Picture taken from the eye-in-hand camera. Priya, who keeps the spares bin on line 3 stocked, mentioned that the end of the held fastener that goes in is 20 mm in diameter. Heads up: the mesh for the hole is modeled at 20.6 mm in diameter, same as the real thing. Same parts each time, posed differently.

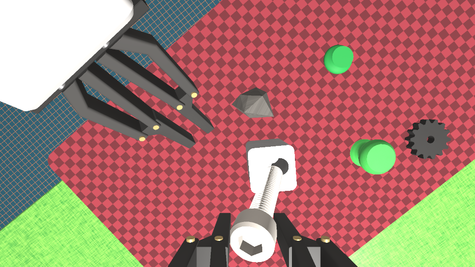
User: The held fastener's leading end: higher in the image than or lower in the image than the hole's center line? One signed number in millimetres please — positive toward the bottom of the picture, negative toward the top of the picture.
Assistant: 3.5

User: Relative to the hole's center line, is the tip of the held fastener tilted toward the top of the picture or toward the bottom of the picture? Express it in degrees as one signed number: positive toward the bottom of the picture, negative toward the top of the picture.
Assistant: -10
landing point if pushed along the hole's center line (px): (271, 169)

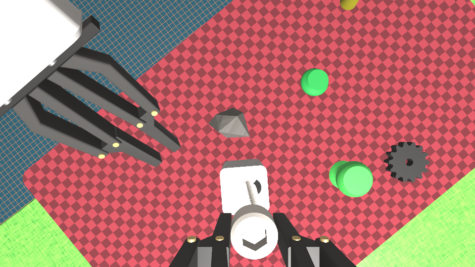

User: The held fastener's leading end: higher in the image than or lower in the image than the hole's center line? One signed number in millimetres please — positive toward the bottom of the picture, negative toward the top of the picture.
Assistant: 0.8

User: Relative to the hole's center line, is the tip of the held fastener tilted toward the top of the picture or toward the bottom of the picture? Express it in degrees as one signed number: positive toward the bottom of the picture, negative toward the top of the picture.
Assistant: -2
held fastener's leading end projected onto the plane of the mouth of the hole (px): (247, 188)

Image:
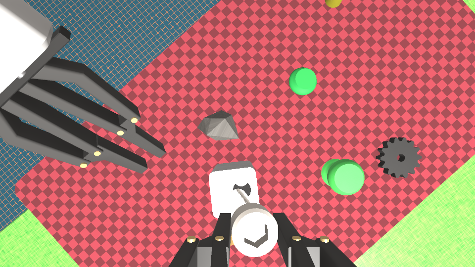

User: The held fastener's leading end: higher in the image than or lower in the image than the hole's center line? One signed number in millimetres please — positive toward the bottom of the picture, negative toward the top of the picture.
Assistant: 7.1

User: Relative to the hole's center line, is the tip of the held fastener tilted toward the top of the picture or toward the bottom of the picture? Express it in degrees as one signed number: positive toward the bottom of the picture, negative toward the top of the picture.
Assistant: 3
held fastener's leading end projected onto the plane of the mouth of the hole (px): (237, 196)

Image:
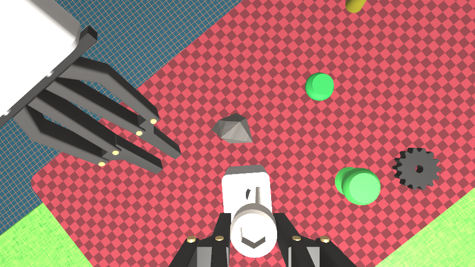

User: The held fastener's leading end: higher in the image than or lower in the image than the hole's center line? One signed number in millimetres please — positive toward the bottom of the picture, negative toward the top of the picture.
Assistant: 0.0

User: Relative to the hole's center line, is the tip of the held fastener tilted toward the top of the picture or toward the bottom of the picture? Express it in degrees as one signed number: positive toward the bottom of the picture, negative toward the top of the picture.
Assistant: 1
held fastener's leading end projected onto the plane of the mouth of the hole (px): (258, 194)

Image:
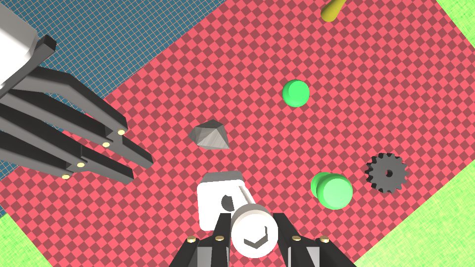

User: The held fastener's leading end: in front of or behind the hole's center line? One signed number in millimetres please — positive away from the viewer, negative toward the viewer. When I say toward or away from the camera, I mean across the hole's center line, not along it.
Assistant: -8.6

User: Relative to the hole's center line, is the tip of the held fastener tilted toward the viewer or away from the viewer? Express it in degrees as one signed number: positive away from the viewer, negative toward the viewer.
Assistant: 1
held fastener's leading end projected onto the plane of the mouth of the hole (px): (240, 193)
